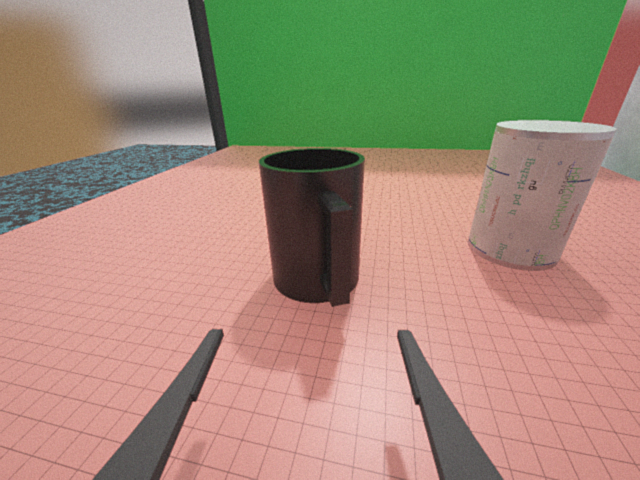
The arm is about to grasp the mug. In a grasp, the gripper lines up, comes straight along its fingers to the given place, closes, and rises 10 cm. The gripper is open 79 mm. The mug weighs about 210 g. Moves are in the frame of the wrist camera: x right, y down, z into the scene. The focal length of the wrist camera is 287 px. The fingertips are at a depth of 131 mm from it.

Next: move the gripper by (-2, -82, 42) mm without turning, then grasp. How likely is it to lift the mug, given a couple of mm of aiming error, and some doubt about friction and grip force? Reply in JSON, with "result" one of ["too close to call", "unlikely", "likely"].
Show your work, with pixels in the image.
Open fingertips: (244, 174) and (375, 172)
Their height above the table: 95 mm
Way in: clear.
The fingers overlap it by 7 mm from their tips.
They meet a corner or a slope.
That's too steep for friction to hold.
Answer: {"result": "unlikely"}

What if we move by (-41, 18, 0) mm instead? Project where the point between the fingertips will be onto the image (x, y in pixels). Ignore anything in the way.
(218, 371)

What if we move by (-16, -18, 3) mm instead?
(275, 291)

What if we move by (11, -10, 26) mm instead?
(332, 299)

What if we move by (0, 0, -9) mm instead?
(308, 339)

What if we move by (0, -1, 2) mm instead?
(309, 328)

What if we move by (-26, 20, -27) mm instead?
(233, 411)

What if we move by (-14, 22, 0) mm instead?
(278, 380)

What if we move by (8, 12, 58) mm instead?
(325, 321)
